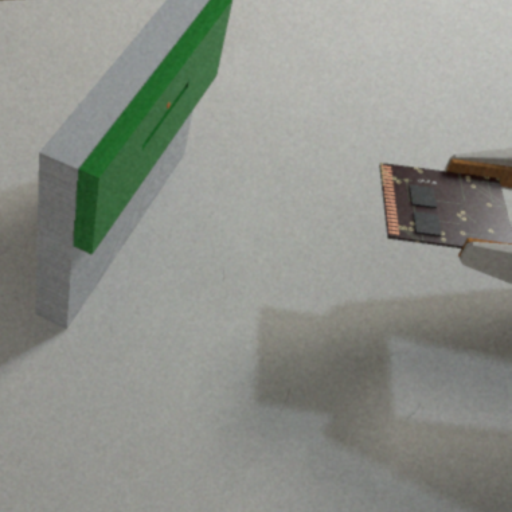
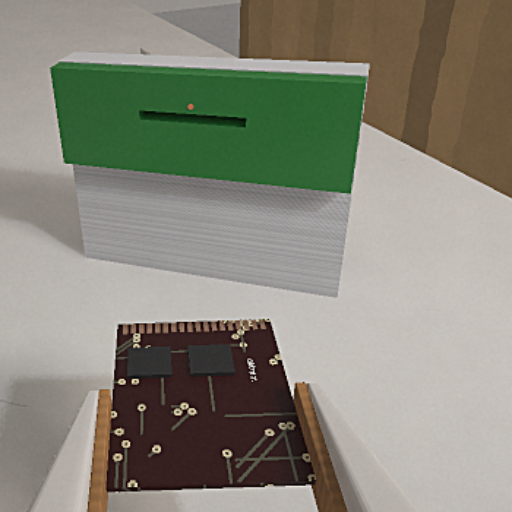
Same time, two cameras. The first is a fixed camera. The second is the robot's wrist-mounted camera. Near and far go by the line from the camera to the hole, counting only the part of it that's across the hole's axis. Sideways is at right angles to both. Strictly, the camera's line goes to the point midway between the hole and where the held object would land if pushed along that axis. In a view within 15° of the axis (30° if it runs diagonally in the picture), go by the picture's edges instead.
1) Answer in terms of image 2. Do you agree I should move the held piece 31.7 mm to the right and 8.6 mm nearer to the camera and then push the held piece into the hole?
Not yet. That move goes the wrong way. Tilt the held piece's back end 17° to the left and 10° further from the camera, pivoting on its leading end. Shift the held piece 31.7 mm to the left and 8.6 mm nearer to the camera. Then push it straight in.
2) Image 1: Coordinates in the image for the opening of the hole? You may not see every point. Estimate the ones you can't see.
[166, 114]
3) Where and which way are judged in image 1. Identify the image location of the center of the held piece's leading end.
[383, 199]
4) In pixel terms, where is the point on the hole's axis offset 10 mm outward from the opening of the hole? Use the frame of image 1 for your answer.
[191, 124]
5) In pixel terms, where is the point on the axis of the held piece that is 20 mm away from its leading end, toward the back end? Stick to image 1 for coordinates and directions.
[437, 206]
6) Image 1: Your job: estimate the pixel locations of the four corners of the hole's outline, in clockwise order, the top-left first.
[189, 80], [187, 87], [141, 151], [142, 143]
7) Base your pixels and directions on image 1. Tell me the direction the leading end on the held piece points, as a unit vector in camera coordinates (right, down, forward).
[-0.99, -0.13, 0.08]
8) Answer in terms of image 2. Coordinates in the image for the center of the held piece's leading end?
[193, 323]
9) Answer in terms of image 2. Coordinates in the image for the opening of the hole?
[191, 118]
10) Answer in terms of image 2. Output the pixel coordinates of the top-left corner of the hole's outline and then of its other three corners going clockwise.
[138, 110], [246, 118], [245, 127], [139, 119]
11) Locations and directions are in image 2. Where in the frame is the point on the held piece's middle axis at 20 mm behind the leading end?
[200, 382]
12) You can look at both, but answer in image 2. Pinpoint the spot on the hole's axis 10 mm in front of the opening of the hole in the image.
[183, 128]
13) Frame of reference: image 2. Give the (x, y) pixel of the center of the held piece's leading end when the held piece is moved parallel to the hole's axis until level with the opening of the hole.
[255, 180]
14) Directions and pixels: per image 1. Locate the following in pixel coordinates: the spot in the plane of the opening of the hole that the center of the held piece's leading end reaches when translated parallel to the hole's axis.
[184, 120]
